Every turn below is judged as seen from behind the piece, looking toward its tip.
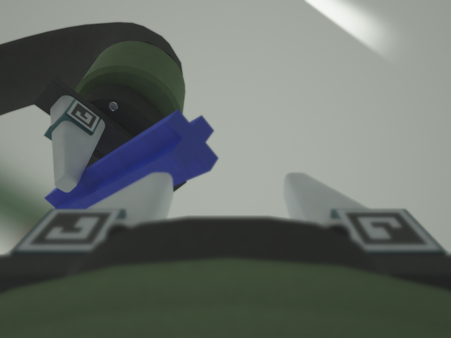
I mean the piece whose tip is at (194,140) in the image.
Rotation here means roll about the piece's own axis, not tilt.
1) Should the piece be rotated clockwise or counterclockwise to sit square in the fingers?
clockwise
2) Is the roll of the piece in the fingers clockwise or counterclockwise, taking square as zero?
counterclockwise
